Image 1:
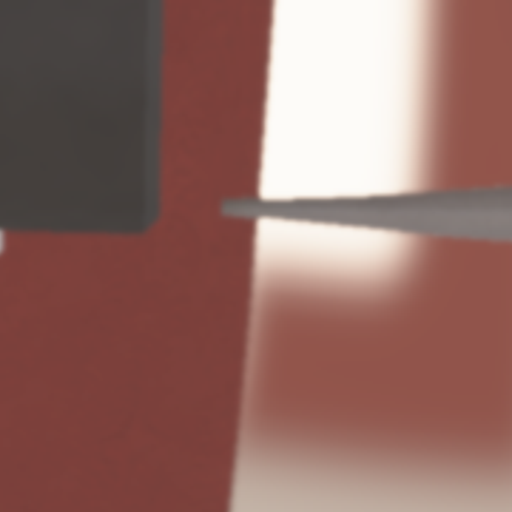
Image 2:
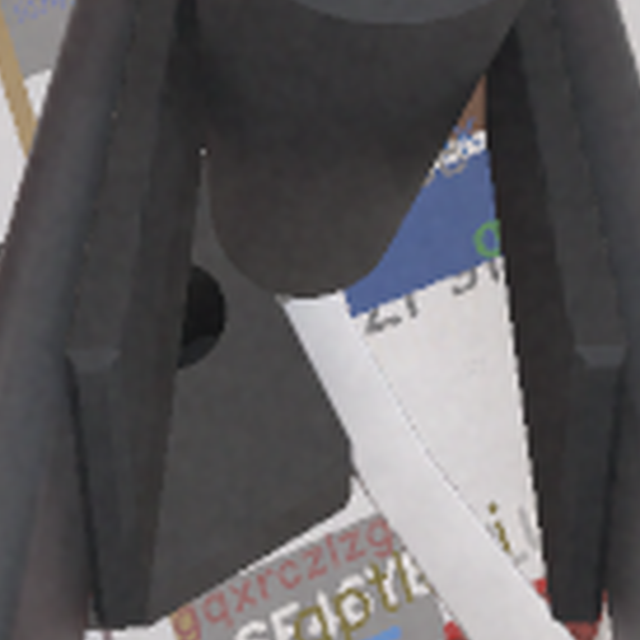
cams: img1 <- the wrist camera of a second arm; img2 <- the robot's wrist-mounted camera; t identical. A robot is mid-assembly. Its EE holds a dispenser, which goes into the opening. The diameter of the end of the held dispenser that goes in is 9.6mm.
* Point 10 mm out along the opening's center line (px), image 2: (165, 298)

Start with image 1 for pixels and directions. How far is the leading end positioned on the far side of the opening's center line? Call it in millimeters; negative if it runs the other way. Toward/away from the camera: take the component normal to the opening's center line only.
-4.4

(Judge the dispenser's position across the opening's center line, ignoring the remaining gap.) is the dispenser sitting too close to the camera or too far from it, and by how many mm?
too close to the camera, 4.4 mm
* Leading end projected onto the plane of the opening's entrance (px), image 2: (286, 309)
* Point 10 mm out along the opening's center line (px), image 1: (230, 107)

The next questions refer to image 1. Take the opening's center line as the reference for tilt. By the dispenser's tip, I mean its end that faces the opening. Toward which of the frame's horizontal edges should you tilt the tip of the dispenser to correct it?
Toward the bottom edge

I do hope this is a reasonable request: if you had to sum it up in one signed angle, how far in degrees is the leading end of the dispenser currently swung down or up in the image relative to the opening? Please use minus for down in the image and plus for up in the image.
+2.7°
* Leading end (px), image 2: (283, 295)
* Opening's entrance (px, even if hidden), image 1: (154, 106)
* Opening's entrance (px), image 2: (174, 314)
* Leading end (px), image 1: (222, 206)
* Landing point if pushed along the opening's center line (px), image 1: (154, 206)
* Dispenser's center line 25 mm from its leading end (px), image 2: (291, 260)
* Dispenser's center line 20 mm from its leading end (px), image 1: (379, 212)

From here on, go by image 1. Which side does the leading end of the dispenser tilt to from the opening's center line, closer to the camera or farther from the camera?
Farther

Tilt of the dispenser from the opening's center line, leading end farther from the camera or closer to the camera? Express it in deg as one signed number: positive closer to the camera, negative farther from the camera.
-4.0

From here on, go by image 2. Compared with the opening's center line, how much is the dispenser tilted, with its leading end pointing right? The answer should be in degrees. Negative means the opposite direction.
-4.0

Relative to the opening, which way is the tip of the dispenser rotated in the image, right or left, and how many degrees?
Left, 4.0 degrees
